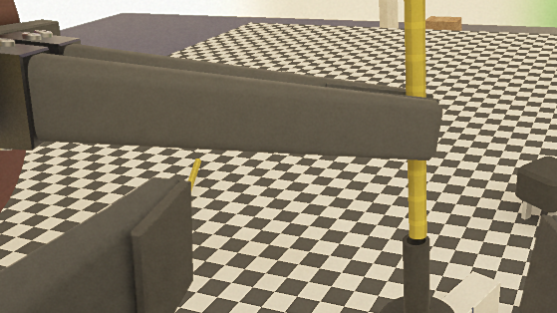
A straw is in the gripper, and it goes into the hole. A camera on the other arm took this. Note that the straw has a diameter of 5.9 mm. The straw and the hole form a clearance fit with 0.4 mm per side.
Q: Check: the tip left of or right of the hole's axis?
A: Right

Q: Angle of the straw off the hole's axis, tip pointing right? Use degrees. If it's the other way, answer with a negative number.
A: 0

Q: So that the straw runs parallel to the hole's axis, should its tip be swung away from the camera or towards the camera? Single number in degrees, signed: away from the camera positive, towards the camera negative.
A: +5

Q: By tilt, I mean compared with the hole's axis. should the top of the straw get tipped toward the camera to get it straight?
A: yes

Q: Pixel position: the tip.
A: [417, 235]

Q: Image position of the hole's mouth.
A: [416, 240]

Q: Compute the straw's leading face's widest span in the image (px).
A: 18

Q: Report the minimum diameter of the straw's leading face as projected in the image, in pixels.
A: 8

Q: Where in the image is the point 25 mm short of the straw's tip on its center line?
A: [416, 163]

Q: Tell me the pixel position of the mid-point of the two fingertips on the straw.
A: [431, 125]

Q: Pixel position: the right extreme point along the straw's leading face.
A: [426, 235]

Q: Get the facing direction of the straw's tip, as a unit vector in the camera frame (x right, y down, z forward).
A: [0.04, 0.88, 0.47]

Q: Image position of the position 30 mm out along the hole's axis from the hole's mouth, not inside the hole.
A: [415, 157]

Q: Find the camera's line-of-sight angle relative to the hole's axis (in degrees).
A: 58

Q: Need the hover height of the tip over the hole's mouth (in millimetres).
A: 2.7

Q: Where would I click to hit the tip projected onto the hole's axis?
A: [416, 233]

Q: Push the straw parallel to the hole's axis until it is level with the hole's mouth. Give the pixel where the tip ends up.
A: [417, 242]
